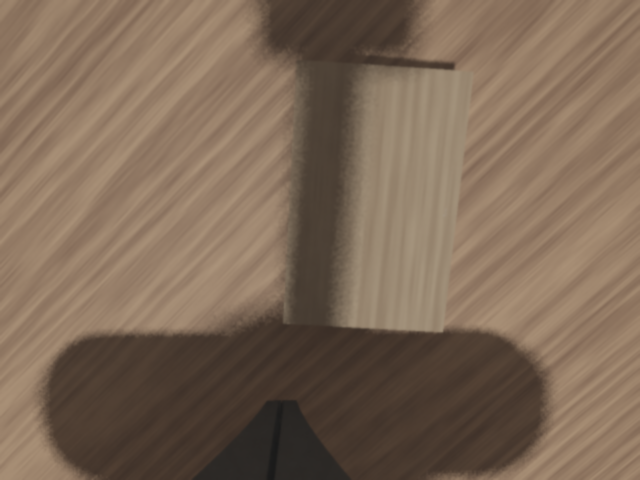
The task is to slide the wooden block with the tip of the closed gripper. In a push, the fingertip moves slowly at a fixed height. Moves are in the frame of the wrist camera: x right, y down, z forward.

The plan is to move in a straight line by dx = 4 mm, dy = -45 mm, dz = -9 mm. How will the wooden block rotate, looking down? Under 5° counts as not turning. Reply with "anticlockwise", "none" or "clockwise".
clockwise

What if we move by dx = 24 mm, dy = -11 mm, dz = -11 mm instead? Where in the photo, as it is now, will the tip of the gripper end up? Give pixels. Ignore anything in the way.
(367, 382)

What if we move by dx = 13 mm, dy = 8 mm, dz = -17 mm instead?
(328, 462)

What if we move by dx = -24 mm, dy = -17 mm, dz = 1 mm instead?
(203, 348)

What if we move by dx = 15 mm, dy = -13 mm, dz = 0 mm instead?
(332, 362)
